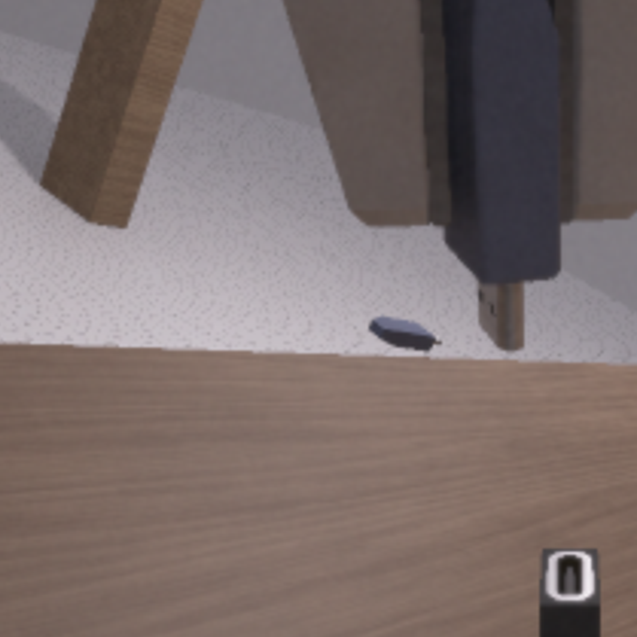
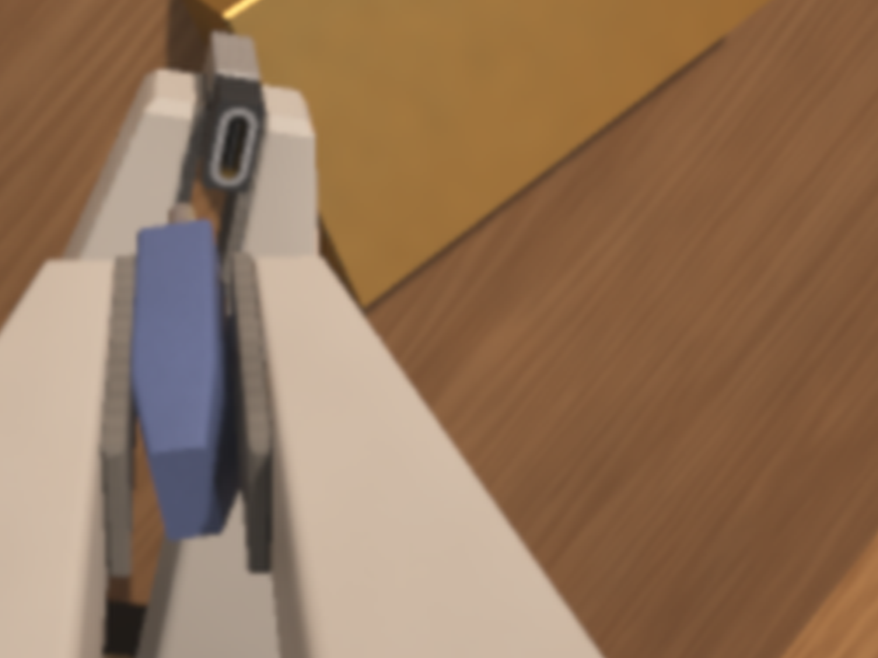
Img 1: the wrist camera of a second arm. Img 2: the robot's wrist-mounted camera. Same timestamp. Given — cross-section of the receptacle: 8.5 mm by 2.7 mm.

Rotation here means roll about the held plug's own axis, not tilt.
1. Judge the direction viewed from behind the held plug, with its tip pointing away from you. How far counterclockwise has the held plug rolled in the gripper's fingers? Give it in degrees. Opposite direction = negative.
9
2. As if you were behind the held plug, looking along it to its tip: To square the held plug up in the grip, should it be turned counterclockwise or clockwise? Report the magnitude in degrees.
Clockwise, 9°
